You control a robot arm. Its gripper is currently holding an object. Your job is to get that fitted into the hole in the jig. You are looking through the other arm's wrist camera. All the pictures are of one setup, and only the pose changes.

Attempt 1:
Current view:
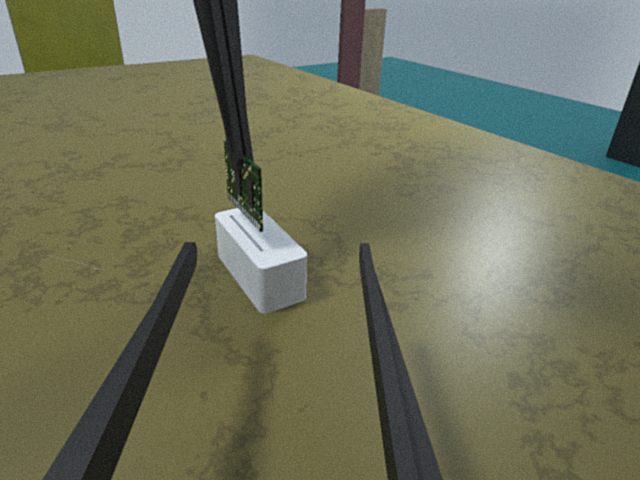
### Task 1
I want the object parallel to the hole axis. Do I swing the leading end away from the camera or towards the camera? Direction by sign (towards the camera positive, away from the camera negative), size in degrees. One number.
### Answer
0

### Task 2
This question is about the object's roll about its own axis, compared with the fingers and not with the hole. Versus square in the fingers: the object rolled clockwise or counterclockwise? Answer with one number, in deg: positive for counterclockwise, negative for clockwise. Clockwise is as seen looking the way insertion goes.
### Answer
0

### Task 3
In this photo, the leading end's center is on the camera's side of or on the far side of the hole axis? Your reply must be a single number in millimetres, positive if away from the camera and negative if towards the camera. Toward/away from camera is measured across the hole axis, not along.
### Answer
0.0
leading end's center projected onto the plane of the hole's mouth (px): [245, 232]

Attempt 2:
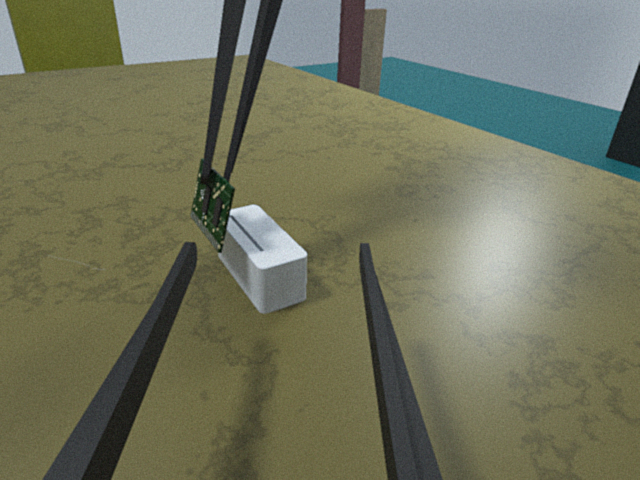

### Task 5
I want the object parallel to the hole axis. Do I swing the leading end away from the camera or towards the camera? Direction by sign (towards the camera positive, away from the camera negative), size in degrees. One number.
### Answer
-6

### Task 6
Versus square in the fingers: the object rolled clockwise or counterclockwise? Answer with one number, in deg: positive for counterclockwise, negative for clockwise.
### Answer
26

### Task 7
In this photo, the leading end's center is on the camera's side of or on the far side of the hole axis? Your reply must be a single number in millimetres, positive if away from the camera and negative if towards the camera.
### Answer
-4.0
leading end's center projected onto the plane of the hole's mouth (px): [205, 239]

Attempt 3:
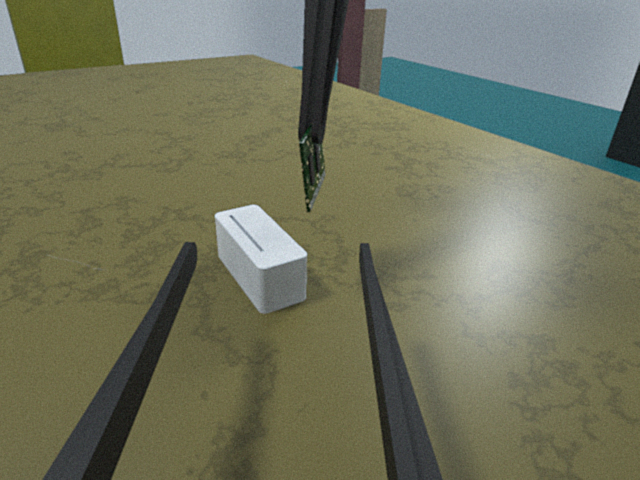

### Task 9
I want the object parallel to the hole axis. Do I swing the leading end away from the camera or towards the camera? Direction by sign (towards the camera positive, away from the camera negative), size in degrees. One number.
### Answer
-1

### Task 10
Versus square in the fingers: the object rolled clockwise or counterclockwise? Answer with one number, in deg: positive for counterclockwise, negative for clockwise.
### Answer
7

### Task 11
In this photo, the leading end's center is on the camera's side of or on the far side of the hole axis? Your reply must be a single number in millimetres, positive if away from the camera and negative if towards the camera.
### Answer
-7.6
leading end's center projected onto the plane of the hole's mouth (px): [315, 239]

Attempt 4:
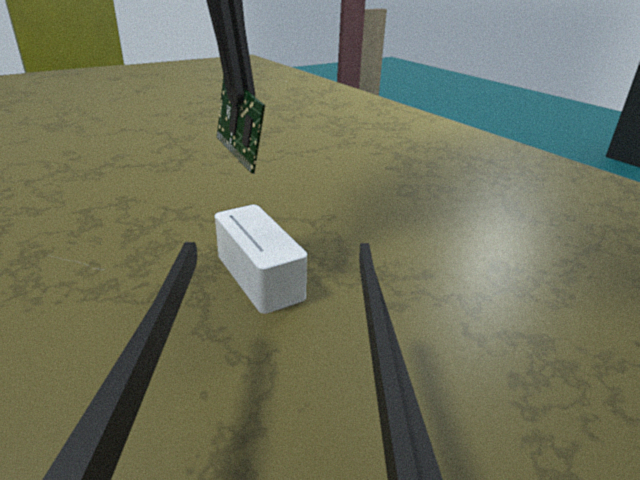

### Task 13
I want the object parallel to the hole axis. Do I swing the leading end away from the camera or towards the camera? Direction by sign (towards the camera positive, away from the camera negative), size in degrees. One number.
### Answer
3

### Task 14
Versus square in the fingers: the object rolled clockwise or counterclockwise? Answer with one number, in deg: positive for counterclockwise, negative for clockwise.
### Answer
-3

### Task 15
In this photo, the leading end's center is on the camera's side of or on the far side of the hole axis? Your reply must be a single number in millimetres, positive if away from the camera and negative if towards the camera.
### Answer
6.5
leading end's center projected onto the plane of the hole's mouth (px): [238, 226]

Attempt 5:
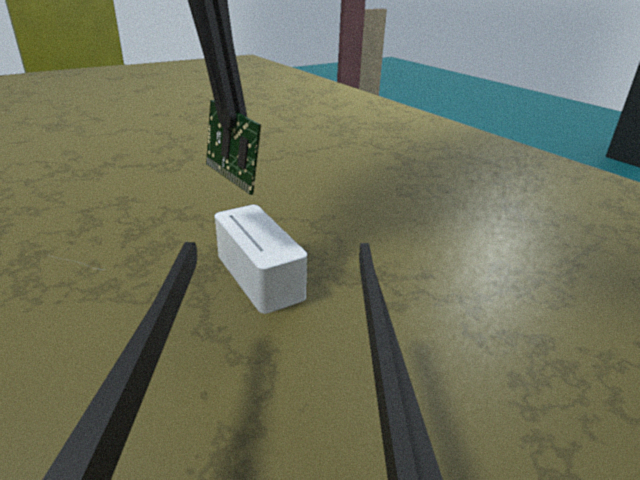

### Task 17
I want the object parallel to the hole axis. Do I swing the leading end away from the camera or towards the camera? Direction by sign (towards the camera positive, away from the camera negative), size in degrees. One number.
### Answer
-3

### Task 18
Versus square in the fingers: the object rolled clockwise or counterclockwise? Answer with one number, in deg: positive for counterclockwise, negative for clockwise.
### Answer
0

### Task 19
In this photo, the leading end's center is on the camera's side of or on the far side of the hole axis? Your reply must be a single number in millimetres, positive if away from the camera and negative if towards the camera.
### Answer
-1.4
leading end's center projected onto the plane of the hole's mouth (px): [232, 234]

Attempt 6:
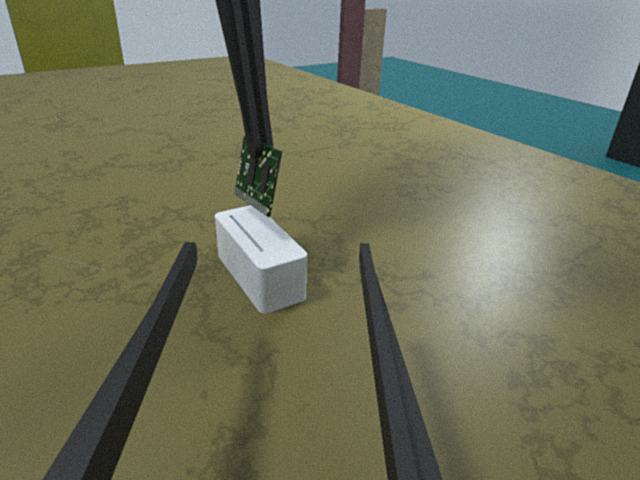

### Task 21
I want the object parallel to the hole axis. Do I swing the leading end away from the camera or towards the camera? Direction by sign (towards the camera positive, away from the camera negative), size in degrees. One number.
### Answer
-13

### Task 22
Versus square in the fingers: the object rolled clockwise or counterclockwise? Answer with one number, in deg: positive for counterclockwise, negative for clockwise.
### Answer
1

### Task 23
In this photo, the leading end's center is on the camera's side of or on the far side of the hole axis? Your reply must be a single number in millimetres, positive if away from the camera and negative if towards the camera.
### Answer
6.5
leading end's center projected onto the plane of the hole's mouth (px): [252, 225]

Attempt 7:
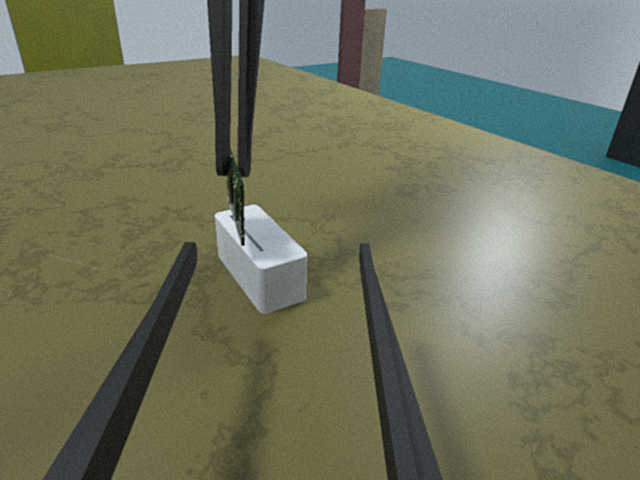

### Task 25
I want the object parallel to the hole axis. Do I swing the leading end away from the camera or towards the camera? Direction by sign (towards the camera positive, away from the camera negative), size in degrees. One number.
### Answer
6

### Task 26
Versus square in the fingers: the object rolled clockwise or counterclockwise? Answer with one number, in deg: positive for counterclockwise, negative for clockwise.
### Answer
26

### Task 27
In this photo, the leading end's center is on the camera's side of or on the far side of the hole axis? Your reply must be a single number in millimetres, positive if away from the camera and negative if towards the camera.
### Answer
-6.8
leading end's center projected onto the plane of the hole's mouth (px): [236, 239]

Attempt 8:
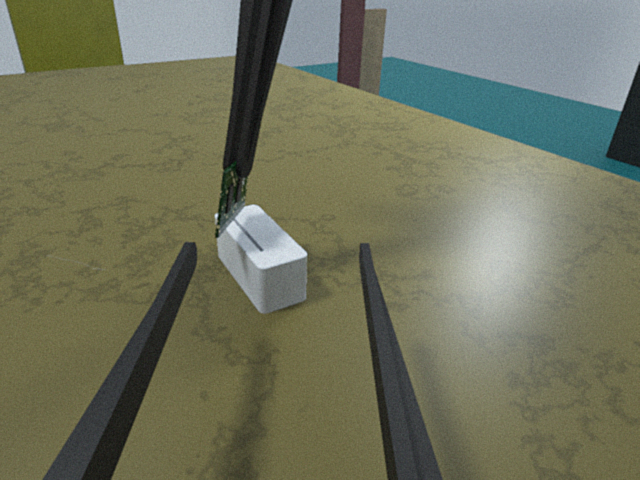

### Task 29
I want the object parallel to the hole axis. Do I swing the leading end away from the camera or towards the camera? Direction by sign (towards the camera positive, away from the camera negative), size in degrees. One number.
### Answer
-4

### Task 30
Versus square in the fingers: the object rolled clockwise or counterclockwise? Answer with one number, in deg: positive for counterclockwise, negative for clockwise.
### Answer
13

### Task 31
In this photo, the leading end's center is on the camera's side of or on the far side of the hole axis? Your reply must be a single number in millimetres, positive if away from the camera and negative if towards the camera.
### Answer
-2.5
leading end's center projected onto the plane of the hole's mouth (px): [231, 235]
